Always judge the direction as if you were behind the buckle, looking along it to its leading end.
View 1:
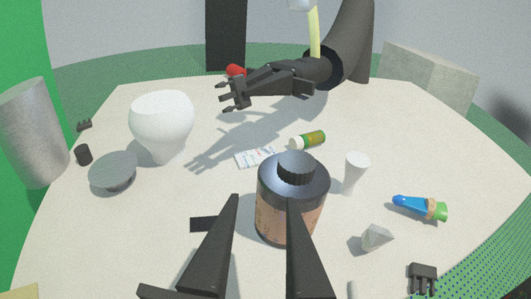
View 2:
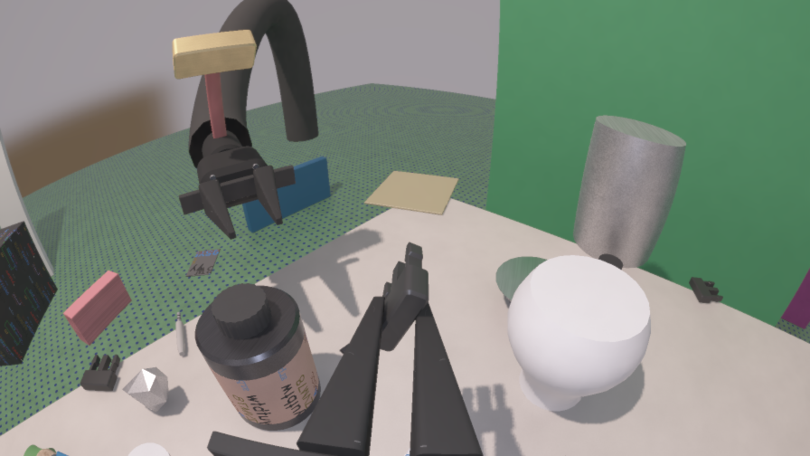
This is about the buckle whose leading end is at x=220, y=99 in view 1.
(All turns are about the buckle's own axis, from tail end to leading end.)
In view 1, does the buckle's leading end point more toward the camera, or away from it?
toward
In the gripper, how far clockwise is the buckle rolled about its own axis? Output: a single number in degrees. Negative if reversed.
21
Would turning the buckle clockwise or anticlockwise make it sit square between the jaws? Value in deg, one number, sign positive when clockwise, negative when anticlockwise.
-21
